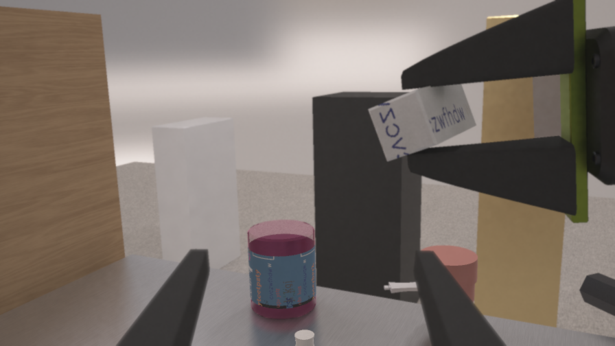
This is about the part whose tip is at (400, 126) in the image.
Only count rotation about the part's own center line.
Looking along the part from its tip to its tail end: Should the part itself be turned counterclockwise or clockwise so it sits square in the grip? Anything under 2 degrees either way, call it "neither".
clockwise

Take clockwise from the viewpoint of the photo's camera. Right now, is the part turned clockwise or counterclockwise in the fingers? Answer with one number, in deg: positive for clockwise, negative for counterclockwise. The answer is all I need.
-17

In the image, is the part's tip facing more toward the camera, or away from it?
toward

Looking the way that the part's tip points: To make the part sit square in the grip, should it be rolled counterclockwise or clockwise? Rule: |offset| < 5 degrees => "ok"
counterclockwise

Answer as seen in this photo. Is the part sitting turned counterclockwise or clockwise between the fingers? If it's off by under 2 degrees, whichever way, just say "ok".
counterclockwise
